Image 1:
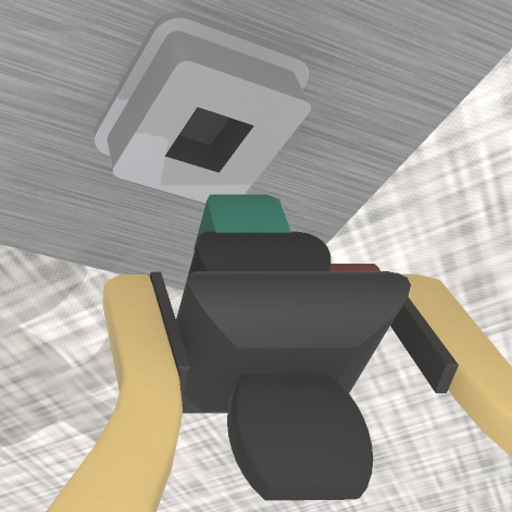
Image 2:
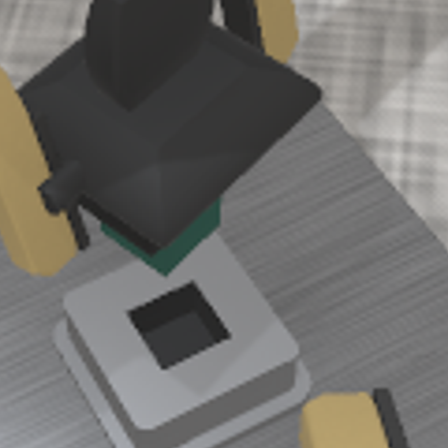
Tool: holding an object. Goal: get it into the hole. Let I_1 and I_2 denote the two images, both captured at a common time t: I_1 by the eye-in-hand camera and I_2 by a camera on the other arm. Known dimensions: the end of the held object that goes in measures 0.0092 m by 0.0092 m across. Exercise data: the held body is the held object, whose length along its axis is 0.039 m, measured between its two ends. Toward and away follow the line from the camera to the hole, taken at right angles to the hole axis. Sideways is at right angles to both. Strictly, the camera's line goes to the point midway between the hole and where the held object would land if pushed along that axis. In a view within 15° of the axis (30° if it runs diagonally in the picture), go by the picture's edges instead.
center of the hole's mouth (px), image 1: (208, 141)
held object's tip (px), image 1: (232, 215)
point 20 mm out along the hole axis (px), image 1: (239, 236)
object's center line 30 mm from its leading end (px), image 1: (291, 415)
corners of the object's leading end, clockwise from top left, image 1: (210, 194), (267, 194), (253, 234), (199, 234)
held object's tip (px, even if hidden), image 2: (161, 237)
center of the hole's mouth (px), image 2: (178, 324)
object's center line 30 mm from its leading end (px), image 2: (151, 40)
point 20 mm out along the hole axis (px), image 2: (173, 225)
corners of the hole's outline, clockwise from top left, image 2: (125, 312), (193, 280), (232, 336), (162, 370)
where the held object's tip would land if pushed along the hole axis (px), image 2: (167, 322)
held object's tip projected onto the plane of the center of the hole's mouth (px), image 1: (206, 134)
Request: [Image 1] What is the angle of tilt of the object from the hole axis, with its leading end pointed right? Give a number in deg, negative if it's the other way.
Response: 1
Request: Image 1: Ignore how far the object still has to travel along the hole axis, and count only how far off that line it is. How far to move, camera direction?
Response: 1.4 mm away from the camera.
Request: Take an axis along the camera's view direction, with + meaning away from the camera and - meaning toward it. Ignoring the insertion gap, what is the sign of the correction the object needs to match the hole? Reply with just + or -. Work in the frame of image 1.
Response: +
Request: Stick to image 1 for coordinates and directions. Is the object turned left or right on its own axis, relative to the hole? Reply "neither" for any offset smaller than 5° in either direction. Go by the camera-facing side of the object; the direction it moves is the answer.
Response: left
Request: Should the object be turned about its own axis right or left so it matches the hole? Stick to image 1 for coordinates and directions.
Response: right
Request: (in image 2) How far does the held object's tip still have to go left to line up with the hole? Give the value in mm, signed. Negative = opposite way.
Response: -1.4
